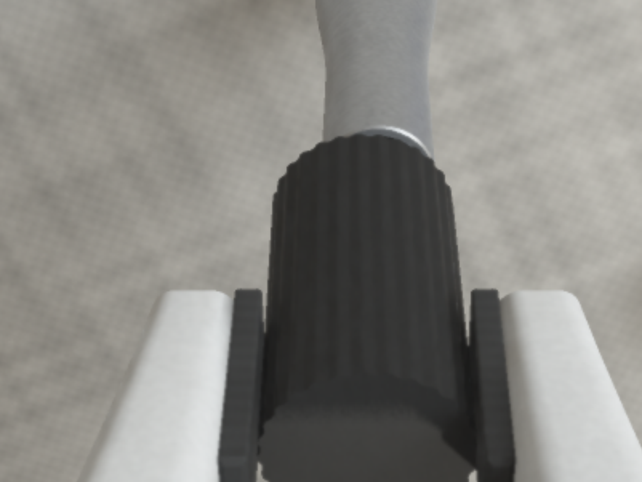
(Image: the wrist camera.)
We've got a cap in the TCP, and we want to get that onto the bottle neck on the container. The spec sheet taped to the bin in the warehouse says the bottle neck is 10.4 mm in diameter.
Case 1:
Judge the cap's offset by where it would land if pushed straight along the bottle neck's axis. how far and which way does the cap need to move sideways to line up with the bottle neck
1 mm right
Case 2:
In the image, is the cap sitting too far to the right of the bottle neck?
No
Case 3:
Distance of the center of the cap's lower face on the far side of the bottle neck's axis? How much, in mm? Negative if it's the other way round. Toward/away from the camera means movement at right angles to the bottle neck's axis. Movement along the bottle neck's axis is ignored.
3
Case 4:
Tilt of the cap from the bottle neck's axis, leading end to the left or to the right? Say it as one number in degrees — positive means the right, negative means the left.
-0.8
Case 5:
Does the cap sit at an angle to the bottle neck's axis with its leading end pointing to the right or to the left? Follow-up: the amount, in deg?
left, 0.8 degrees
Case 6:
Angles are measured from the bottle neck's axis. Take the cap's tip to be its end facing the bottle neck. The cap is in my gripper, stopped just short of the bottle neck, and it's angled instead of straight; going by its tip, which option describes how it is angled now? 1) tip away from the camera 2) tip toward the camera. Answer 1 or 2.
2
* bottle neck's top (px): (378, 176)
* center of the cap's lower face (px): (362, 208)
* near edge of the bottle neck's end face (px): (378, 126)
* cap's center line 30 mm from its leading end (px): (367, 450)
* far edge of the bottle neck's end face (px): (378, 224)
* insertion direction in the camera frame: [0.00, -0.49, 0.87]
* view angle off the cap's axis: 36.8 degrees
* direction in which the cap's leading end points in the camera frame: [-0.01, -0.55, 0.83]
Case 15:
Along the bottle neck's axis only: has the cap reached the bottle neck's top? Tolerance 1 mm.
yes
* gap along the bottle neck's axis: 1 mm
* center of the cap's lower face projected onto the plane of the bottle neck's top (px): (362, 204)
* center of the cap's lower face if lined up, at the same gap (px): (378, 180)
